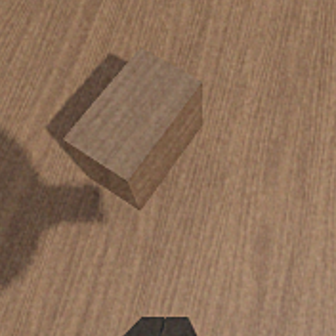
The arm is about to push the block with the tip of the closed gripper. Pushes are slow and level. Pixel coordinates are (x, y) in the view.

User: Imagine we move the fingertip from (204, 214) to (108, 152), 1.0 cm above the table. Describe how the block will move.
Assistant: It slides, and turns clockwise by about 45° (seen from above).
